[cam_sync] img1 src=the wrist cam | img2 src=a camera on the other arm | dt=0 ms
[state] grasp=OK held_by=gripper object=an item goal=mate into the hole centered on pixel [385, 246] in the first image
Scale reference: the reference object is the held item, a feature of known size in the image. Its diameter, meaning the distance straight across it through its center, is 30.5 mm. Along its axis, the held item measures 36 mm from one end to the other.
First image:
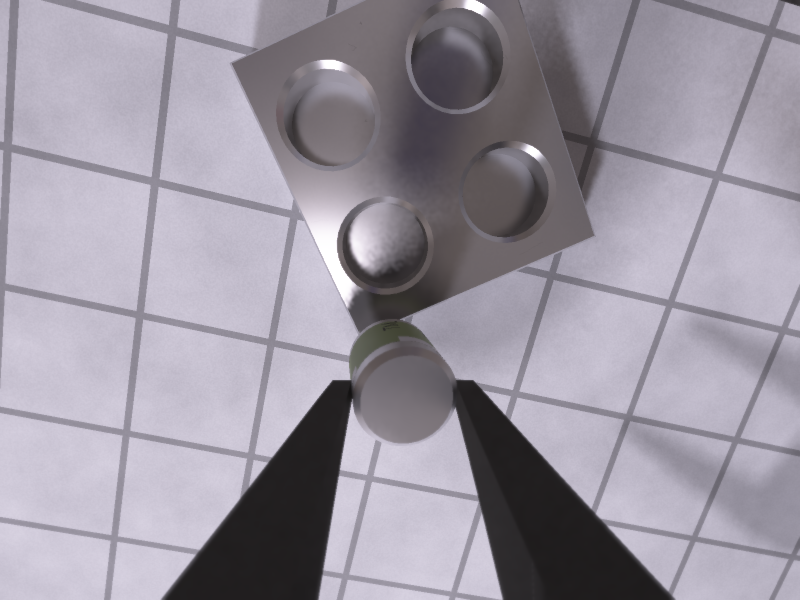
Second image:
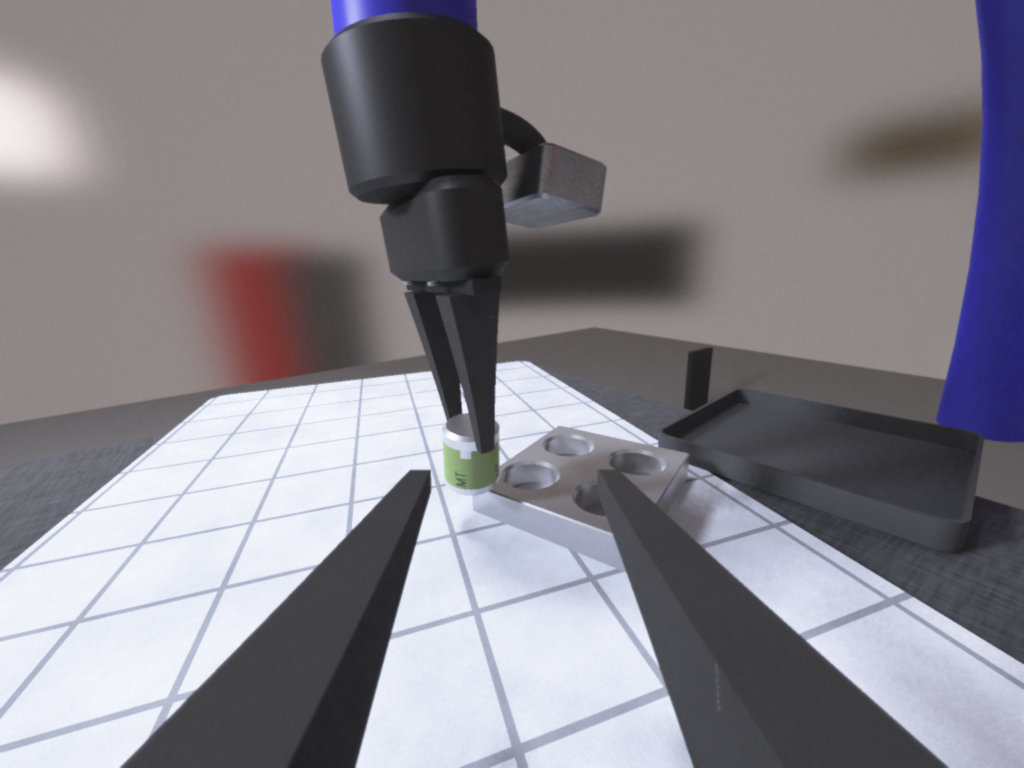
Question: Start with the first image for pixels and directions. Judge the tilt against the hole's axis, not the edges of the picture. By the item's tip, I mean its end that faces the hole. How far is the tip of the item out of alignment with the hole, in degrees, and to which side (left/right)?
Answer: 7.2 degrees, left
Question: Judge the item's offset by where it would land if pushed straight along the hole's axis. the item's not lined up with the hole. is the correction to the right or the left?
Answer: to the left
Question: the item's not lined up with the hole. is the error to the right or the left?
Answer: to the right
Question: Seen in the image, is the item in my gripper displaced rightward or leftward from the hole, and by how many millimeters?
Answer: Rightward, 1.5 mm
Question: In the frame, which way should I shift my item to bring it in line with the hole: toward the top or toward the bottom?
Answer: top
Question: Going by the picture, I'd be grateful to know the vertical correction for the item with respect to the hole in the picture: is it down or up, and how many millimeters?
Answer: Up, 40.4 mm
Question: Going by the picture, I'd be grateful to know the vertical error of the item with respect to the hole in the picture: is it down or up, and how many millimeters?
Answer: Down, 40.4 mm
